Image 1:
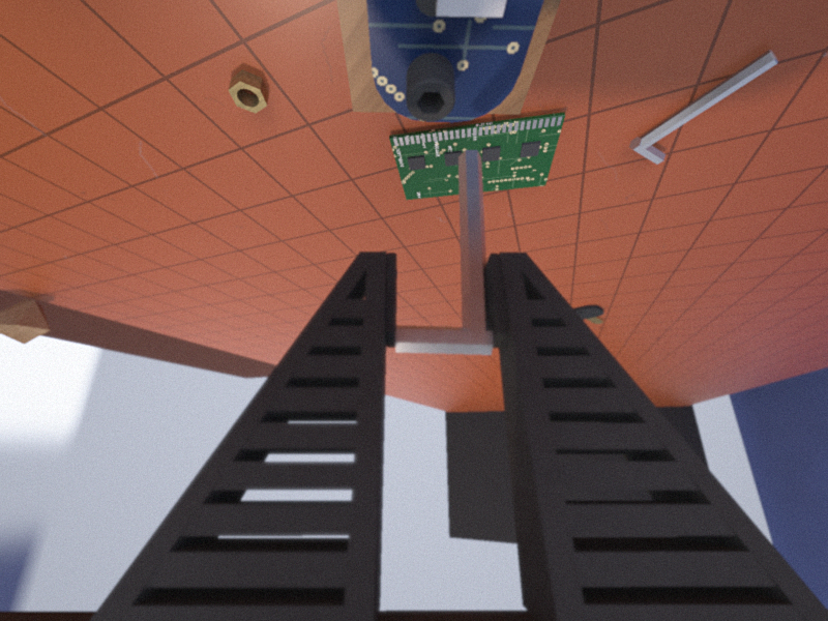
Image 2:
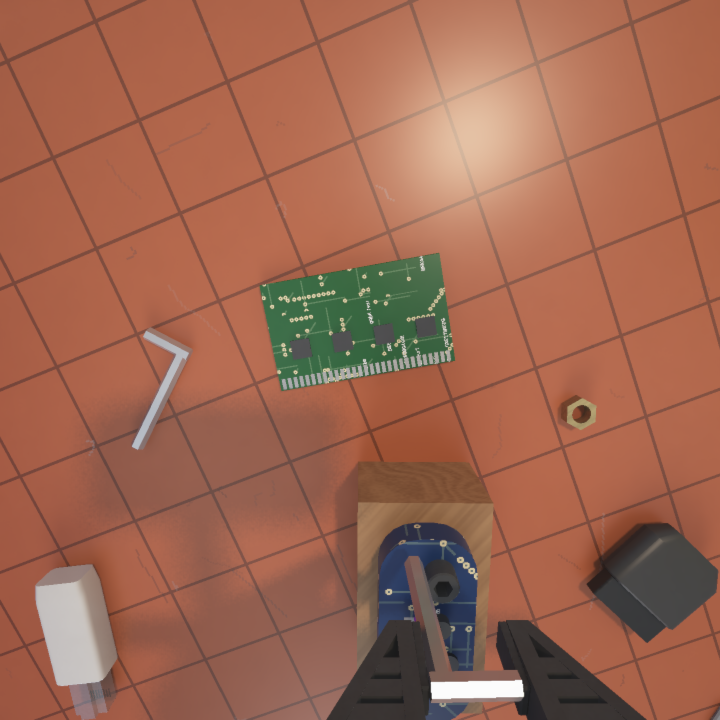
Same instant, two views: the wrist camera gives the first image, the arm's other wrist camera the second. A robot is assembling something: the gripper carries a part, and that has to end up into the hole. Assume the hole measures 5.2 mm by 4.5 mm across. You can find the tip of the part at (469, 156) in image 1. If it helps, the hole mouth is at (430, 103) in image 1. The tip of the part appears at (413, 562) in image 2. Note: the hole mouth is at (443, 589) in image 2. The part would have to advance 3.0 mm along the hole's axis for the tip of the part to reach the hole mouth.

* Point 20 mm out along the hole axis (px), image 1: (433, 197)
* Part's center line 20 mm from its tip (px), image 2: (426, 616)
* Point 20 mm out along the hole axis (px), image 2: (459, 647)
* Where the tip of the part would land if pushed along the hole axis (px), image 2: (411, 555)
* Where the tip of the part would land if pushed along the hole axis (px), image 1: (468, 144)
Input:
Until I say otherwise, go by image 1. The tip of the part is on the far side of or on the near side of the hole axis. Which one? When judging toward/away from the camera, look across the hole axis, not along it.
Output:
Far side
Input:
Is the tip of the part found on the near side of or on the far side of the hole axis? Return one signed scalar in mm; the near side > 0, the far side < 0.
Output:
-11
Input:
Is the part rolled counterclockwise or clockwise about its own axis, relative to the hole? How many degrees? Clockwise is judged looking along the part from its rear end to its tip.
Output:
0°
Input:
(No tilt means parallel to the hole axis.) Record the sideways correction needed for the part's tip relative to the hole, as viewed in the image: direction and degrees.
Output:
Left, 2°
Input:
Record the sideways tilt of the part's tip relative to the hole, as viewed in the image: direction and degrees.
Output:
Right, 2°
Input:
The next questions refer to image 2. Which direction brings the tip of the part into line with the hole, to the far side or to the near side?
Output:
Far side
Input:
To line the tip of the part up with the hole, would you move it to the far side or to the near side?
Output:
Far side
